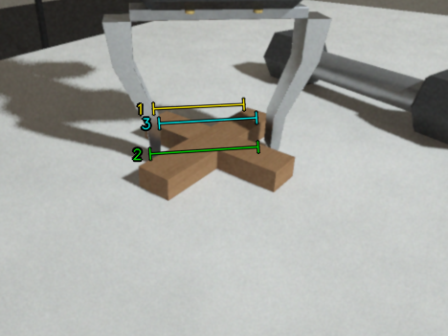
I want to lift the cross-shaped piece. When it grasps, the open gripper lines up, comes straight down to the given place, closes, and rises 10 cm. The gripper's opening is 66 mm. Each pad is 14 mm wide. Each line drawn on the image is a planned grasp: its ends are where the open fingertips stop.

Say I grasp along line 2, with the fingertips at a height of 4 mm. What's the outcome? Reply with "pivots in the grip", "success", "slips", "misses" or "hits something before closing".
success
